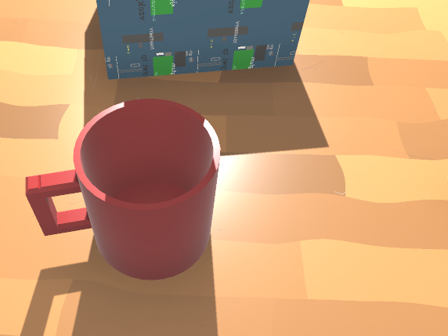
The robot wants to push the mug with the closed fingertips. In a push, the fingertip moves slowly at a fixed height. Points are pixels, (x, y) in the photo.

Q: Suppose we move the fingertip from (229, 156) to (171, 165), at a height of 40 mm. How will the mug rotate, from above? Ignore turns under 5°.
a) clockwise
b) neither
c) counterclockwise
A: c
